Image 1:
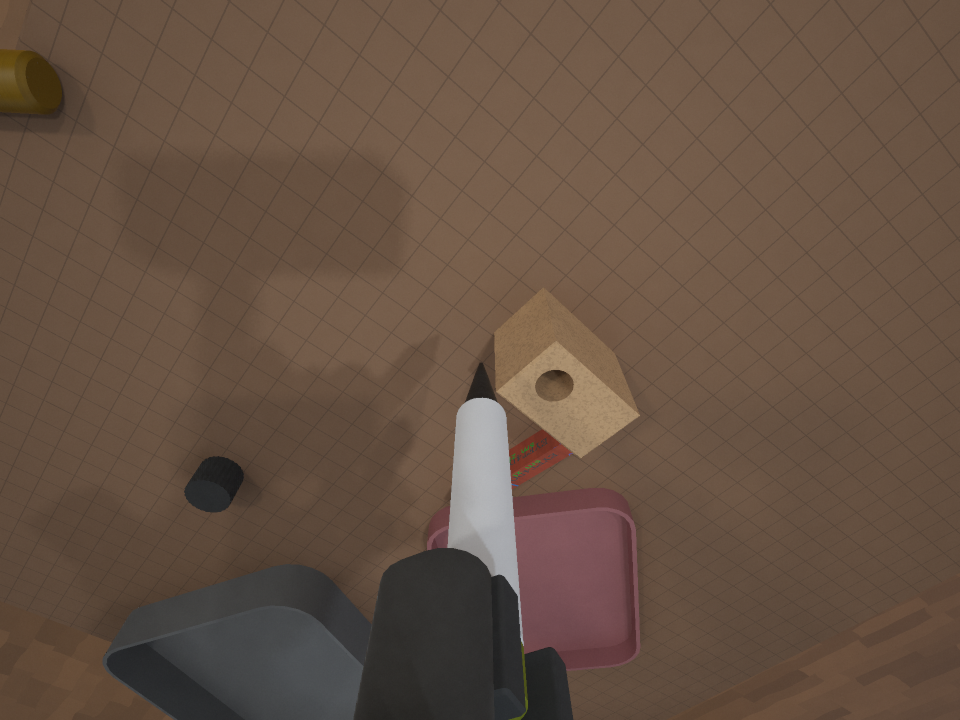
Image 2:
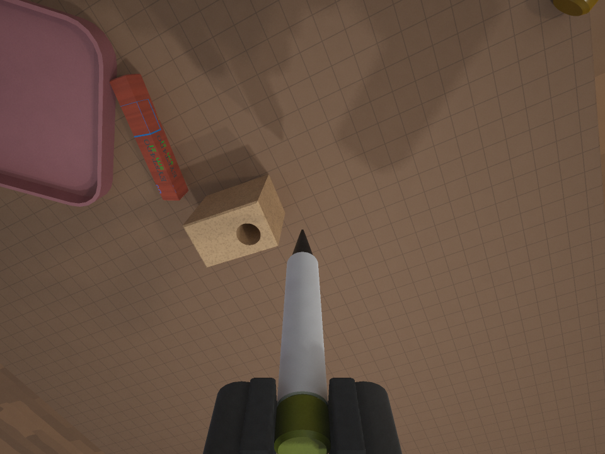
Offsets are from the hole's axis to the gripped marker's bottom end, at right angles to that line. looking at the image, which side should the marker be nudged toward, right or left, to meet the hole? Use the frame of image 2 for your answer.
left

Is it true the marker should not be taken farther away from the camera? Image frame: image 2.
No

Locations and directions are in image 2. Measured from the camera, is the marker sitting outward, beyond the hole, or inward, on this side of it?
Inward

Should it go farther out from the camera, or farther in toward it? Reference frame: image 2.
Farther out from the camera, 22.3 mm.

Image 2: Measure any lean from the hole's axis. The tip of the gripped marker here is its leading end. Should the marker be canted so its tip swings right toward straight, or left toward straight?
Right

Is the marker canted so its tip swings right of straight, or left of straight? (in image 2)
Left
